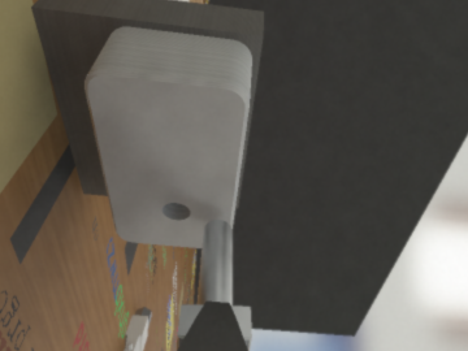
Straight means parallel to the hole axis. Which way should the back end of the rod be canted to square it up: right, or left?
It should be canted left.

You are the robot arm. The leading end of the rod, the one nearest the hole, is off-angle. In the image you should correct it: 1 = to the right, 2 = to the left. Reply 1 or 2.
1

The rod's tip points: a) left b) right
a

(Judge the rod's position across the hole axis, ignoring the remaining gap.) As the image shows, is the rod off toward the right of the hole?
Yes

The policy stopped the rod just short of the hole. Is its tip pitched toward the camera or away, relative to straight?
Its tip is pitched away from the camera.

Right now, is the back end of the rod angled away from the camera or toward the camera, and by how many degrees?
Toward the camera, 16 degrees
